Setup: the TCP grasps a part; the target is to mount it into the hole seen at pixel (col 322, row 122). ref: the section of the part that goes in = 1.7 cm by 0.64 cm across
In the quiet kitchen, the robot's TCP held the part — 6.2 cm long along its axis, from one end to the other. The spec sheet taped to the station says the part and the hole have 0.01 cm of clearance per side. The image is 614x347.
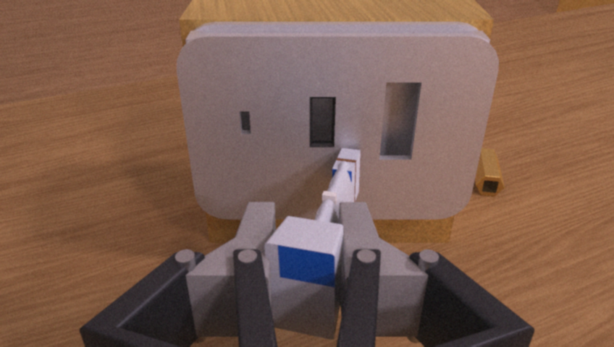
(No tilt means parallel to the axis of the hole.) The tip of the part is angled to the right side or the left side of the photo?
It is angled to the right side.
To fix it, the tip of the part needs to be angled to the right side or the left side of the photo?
It needs to be angled to the left side.
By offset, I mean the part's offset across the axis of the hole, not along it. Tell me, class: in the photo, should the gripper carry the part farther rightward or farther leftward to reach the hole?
It should carry it farther leftward.
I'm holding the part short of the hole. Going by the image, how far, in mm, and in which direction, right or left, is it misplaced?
8 mm, right
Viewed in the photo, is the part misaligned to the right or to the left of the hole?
Right
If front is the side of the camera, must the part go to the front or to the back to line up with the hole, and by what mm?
To the front, 19 mm.
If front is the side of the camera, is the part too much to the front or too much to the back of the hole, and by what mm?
Too much to the back, 19 mm.
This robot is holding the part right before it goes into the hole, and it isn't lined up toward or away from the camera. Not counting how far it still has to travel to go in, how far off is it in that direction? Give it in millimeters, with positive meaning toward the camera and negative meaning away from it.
-19 mm
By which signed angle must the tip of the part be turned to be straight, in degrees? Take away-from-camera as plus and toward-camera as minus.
-2.7°
